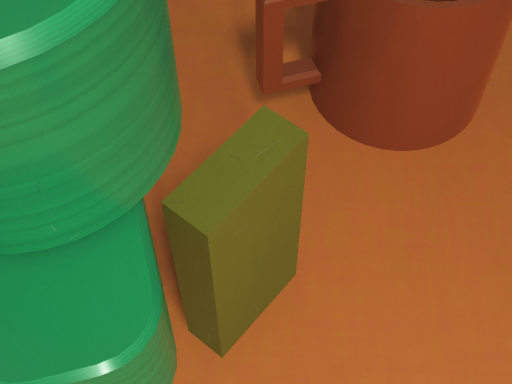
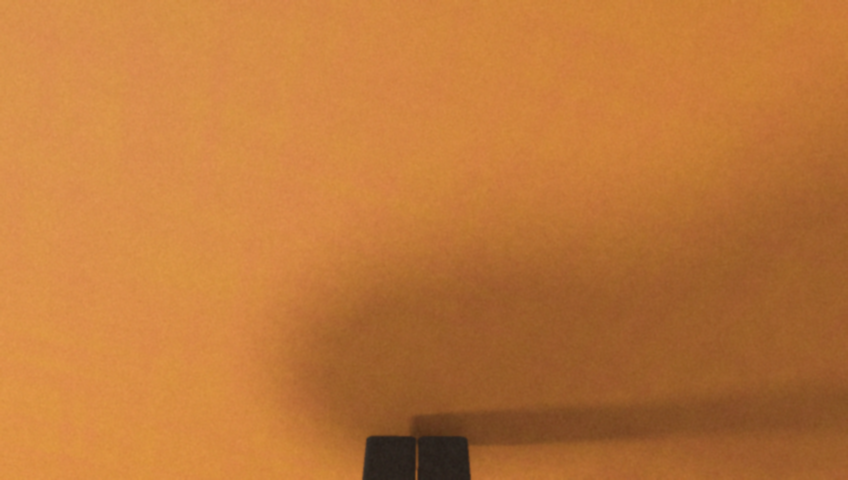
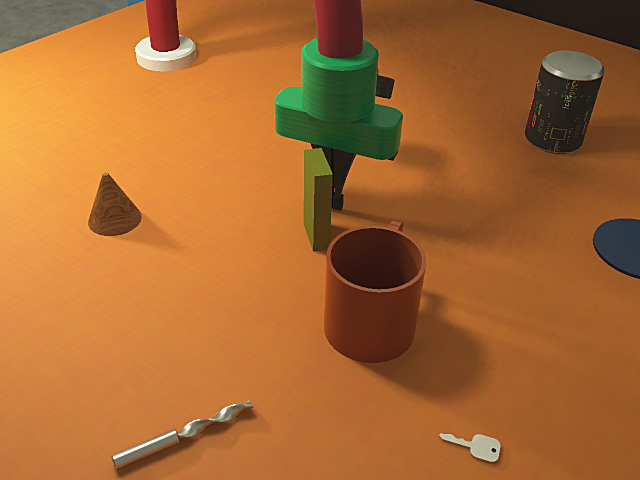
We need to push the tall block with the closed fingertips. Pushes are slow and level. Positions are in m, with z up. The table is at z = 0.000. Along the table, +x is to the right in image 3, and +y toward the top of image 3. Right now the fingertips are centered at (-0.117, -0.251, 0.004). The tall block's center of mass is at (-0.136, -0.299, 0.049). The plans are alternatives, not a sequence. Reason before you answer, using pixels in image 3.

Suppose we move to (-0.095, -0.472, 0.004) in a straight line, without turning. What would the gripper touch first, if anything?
Path of the gripper's tip: (333, 206) to (360, 356)
Height above the table: 0.004 m to 0.004 m
After 0.006 m, the body of the gripper hits the tall block at (321, 148).
Answer: The tall block

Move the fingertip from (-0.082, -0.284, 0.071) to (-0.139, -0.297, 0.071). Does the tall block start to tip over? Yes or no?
Center of mass: (317, 200)
Path: (369, 175) to (315, 182)
The push is 0.071 m up, and the edge of the base is 0.009 m past the center of mass.
Tipping takes table friction over about 0.1, and most tables have more.
Answer: Yes
